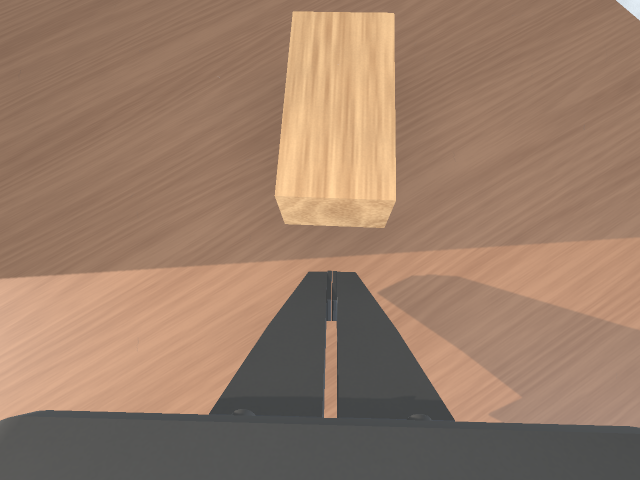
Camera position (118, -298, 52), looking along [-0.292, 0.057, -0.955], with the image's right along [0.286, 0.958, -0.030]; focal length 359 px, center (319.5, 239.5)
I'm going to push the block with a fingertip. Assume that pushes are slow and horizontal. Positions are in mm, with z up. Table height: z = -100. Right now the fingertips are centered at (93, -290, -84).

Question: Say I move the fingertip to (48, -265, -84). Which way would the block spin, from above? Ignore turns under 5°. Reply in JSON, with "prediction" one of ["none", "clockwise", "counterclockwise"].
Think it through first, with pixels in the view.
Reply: The push goes from (332, 280) to (356, 162).
In the view, it goes mostly up.
The center of mass is at (338, 120).
The push's line passes right of the center of mass.
Pushing up, right of the center of mass, turns it counterclockwise.
Answer: {"prediction": "counterclockwise"}
